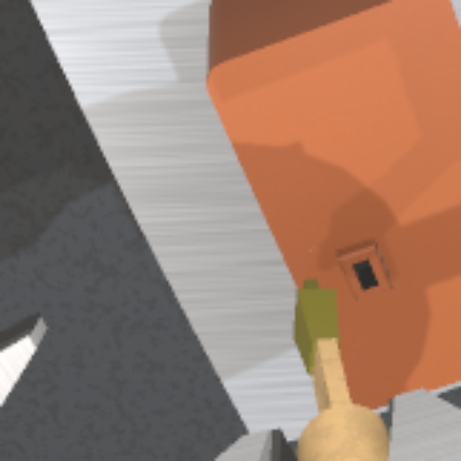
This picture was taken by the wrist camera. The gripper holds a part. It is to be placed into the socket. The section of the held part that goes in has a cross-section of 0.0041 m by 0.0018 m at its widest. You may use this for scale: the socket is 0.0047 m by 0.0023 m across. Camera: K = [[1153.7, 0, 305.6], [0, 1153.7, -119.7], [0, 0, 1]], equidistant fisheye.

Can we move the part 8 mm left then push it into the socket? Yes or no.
No. That move goes the wrong way. Tilt the part's tail end 3 degrees left, pivoting on its tip. Roll it 24 degrees counterclockwise, as seen from its tail end. Move the part 8 mm right. Then guide it straight in.
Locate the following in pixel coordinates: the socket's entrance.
(365, 275)
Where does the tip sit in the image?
(309, 291)
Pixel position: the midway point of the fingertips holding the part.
(352, 452)
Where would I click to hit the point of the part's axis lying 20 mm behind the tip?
(329, 383)
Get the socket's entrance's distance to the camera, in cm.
15.7 cm
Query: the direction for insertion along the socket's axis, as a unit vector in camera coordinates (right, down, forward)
[-0.07, -0.25, 0.97]
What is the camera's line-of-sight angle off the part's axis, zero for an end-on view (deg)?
34
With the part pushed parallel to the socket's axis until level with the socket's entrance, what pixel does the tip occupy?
(308, 283)
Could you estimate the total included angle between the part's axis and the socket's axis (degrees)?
3
